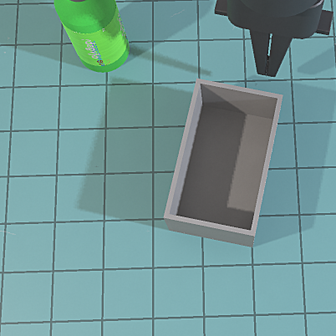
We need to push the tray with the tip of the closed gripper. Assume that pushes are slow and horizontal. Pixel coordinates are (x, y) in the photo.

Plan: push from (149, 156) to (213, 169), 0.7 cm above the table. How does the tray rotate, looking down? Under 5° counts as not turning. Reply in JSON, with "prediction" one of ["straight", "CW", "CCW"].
{"prediction": "straight"}
